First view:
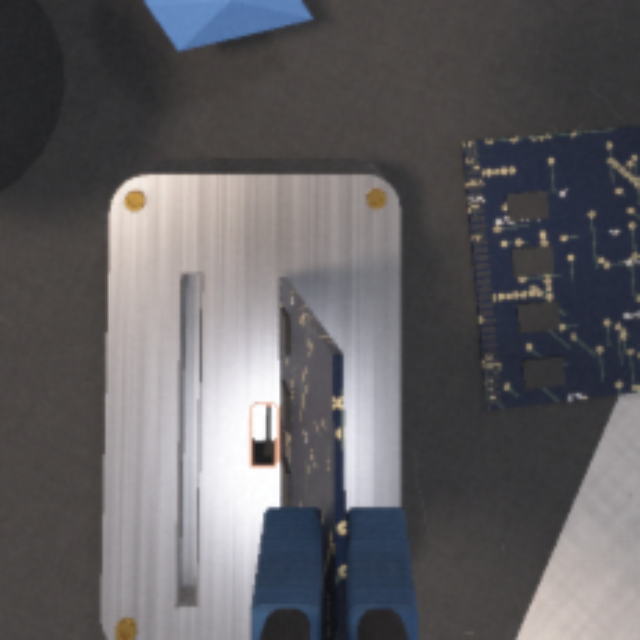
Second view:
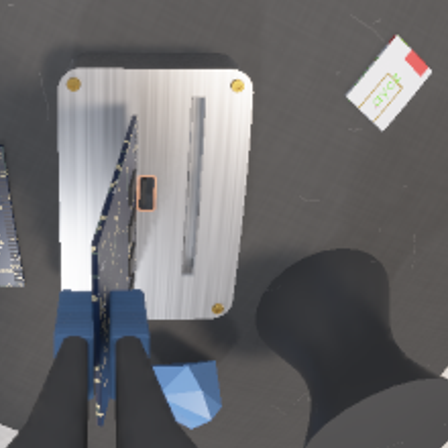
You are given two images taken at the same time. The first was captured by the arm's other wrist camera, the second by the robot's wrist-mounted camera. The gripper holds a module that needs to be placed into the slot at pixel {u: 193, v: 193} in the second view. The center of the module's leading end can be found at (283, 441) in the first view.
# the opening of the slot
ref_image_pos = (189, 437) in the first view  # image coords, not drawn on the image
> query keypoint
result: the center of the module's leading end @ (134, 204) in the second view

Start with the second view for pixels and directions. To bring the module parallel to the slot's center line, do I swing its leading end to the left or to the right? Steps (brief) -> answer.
Leading end at (134, 204)
50 mm back along its center line: (109, 304)
If it were straight, that would be at (131, 289)
The difference has a component of 23.7 px to the left
At about 3.87 px/mm, that's 23.7 / 3.87 = 6.1 mm
Its back end leans asin(6.1 / 50) = 7° that way, so its leading end points to the right
Final answer: Left
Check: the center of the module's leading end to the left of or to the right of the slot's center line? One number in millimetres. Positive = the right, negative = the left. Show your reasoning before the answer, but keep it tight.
Leading end at (134, 204), slot at (193, 193)
Gap along the axis ≈ 5.9 mm
Pushed straight in, it lands at (134, 196)
Its miss has a component of 59.2 px to the left
Scale that way ≈ 2.89 px/mm
Offset = 59.2 / 2.89 = 20.5 mm
Final answer: -20.5
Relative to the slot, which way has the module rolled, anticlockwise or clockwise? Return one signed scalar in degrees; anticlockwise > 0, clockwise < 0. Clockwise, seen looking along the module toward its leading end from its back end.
0
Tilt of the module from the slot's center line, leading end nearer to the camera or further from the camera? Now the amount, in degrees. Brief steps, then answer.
Leading end at (134, 204)
50 mm back along its center line: (109, 304)
If it were straight, that would be at (131, 289)
The difference has a component of 14.6 px further from the camera
At about 2.96 px/mm, that's 14.6 / 2.96 = 4.9 mm
Its back end leans asin(4.9 / 50) = 6° that way, so its leading end points nearer to the camera
Final answer: Nearer, 6°
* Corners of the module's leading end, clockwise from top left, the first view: (278, 282), (285, 282), (287, 611), (279, 612)
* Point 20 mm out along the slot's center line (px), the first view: (178, 486)
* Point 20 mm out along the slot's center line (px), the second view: (199, 220)
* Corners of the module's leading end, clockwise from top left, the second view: (132, 118), (137, 118), (135, 275), (131, 275)
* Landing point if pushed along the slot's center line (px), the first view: (282, 429)
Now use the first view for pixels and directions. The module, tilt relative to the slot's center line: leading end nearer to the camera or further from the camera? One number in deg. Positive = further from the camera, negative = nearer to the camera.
7
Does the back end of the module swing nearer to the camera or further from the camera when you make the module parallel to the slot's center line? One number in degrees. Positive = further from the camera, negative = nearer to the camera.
7
